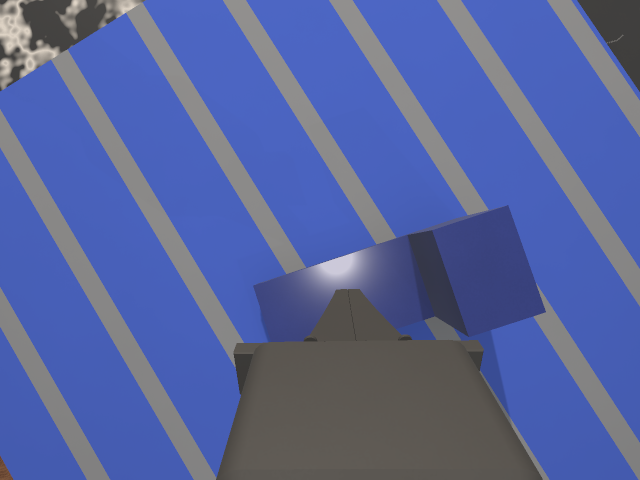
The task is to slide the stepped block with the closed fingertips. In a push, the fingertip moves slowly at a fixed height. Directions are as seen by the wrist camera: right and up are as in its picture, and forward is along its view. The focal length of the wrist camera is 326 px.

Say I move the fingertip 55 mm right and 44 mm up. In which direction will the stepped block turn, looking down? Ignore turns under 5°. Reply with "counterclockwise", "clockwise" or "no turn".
clockwise

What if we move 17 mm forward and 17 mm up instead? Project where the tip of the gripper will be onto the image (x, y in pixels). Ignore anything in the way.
[345, 261]
